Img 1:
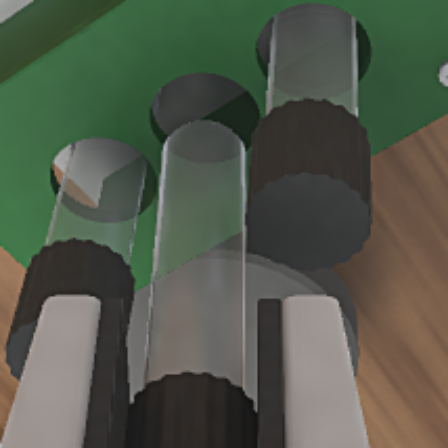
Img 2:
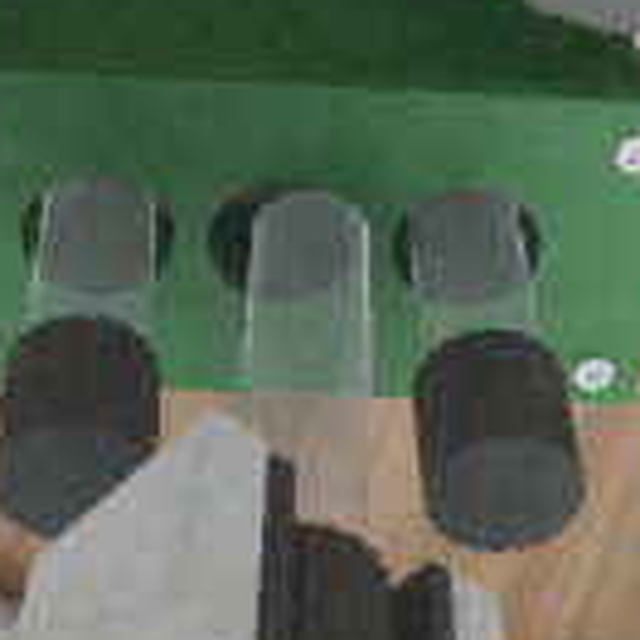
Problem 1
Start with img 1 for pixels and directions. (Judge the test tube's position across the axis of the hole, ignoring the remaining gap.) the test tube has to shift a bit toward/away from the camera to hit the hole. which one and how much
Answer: toward, 4 mm
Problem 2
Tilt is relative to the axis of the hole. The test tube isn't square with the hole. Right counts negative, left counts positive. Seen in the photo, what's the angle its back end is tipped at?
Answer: -3°
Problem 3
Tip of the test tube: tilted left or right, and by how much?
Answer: Left by 3°
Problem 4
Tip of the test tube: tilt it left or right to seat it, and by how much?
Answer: Right by 3°
